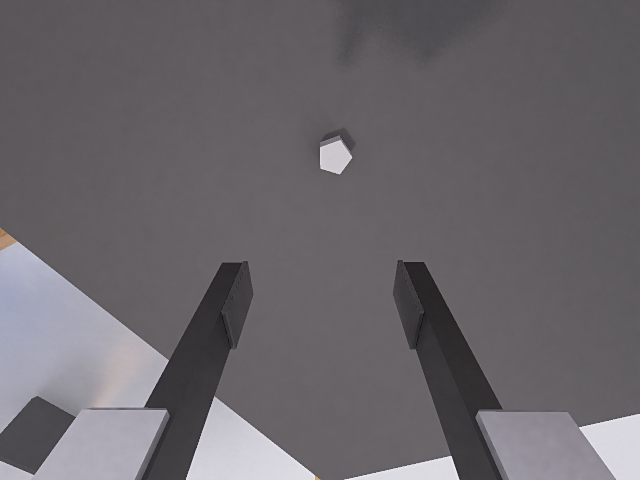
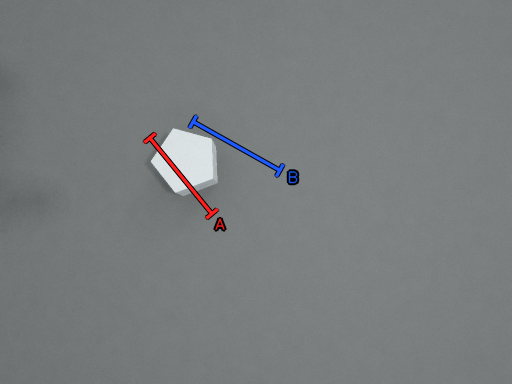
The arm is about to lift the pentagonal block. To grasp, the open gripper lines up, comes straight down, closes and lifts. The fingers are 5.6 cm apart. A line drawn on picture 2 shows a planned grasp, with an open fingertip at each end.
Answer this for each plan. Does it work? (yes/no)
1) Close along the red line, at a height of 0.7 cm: yes
